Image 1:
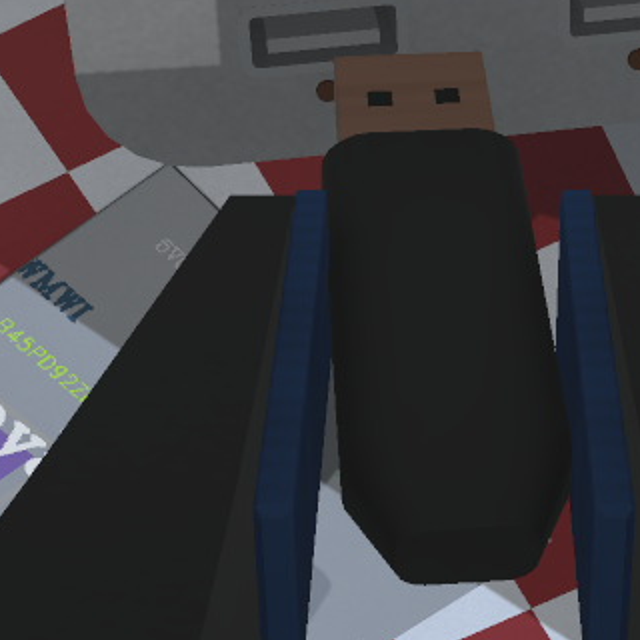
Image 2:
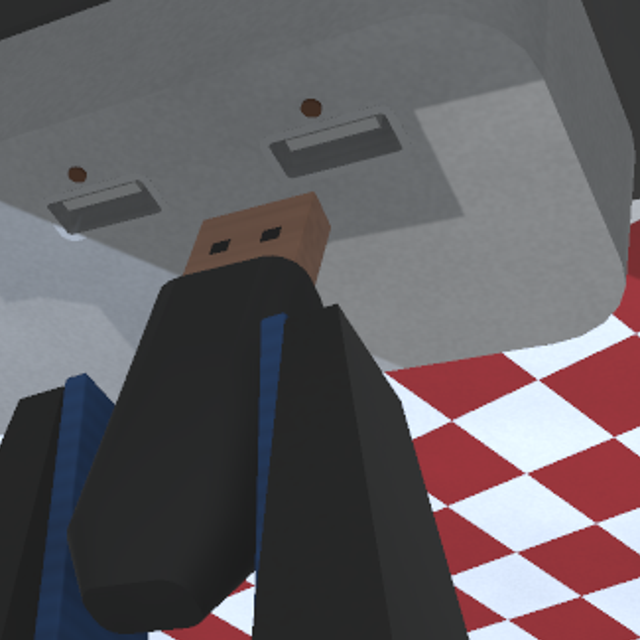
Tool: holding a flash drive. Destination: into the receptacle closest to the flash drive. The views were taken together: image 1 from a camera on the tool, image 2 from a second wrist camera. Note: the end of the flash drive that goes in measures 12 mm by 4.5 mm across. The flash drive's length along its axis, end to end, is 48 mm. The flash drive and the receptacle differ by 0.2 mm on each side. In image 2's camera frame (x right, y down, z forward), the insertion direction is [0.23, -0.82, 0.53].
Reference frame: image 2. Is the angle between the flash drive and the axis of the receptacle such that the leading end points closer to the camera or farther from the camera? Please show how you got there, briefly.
If it were straight, the flash drive would be seen about 47° from end-on
It's seen about 38° from end-on
Its rear end leans 47 - 38 = 9° closer to the camera, so its leading end points farther from the camera
Answer: Farther

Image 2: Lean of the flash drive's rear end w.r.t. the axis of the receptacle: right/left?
Left

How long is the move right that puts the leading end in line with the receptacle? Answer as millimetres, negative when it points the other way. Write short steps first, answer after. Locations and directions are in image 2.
Leading end at (266, 223), receptacle at (334, 146)
Gap along the axis ≈ 8.2 mm
Pushed straight in, it lands at (281, 163)
Its miss has a component of 47.3 px left
Scale that way ≈ 10.2 px/mm
Offset = 47.3 / 10.2 = 4.6 mm
Answer: 4.6

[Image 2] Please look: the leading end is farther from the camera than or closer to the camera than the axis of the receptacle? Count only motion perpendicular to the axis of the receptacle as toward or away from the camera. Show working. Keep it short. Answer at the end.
Image 2: leading end at (266, 223), receptacle at (334, 146)
Image 1: leading end at (407, 73), receptacle at (324, 36)
Let g be the gap along the axis, d the offset away from image 2's camera, and s the offset to the right in image 2
s ≈ -4.6 mm
In image 2 it looks 8.3 mm out along the axis: 0.69 g + 0.72 d + 0.02 s = 8.3
In image 1 it looks 4.4 mm out along the axis: 0.49 g - 0.64 d - 0.59 s = 4.4
Solving: g = 8.3 mm, d = 3.7 mm
Answer: Farther
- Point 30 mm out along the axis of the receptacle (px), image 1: (367, 239)
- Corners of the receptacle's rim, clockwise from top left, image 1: (248, 17), (395, 3), (397, 54), (253, 68)
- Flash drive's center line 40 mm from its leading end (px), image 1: (455, 458)
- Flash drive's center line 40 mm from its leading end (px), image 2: (166, 530)
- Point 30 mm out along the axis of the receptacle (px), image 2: (278, 390)
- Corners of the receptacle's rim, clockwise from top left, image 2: (267, 144), (384, 112), (404, 149), (289, 179)
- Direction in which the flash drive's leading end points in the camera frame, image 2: [0.25, -0.71, 0.65]
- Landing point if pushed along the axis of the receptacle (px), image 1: (394, 25)

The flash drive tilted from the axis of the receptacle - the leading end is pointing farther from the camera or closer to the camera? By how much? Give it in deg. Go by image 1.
Closer, 8°
